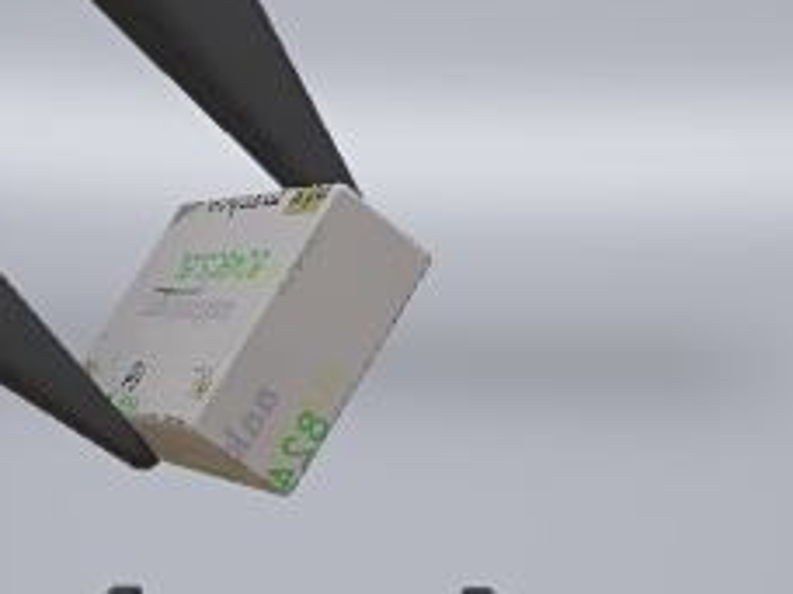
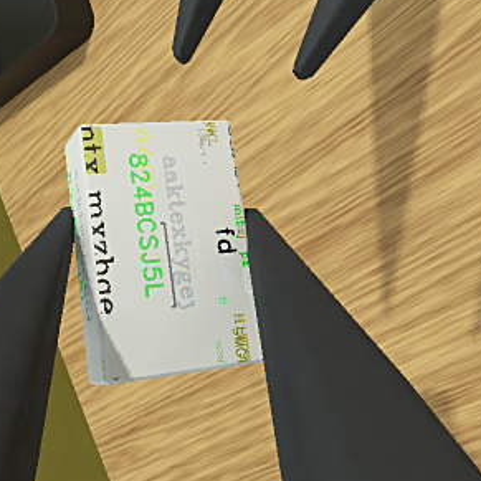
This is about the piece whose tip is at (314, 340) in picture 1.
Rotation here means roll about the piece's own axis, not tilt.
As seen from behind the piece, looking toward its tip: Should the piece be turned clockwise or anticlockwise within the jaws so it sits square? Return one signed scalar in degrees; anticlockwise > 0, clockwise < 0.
18.0
